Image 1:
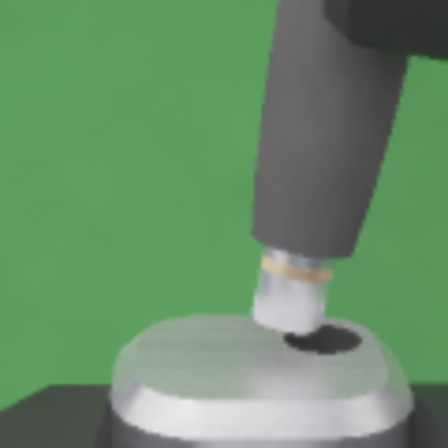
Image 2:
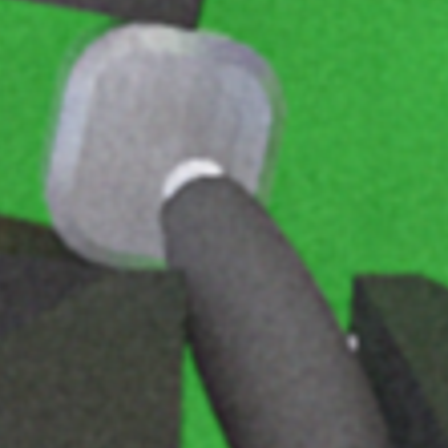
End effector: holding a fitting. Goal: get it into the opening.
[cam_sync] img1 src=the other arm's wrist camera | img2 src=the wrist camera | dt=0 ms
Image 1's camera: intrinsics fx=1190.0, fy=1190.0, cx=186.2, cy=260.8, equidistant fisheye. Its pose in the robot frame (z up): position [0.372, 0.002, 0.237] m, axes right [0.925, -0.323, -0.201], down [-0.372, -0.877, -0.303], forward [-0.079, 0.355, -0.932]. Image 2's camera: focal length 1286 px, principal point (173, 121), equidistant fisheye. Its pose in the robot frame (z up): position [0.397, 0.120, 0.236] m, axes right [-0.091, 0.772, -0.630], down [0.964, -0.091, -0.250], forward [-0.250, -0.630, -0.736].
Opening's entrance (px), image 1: (322, 338)
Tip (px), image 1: (285, 321)
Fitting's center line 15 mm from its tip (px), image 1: (317, 166)
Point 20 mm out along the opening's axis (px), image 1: (330, 132)
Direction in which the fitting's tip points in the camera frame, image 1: [-0.17, 0.95, 0.28]
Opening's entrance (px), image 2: (193, 217)
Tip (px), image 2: (195, 188)
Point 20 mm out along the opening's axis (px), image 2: (228, 264)
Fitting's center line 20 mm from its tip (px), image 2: (231, 266)
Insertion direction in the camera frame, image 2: [-0.16, -0.15, 0.98]
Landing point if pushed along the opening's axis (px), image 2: (192, 184)
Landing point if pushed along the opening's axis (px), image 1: (285, 342)
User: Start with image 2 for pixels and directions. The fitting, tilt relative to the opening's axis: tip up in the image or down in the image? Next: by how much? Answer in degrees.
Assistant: 10 degrees up
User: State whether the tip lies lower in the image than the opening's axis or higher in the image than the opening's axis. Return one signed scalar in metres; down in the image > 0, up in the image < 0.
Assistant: -0.0037
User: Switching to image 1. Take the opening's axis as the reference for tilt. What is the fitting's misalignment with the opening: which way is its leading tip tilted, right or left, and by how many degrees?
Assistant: Left, 9 degrees
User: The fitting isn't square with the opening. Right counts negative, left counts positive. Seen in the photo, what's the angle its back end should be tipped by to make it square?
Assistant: 9°
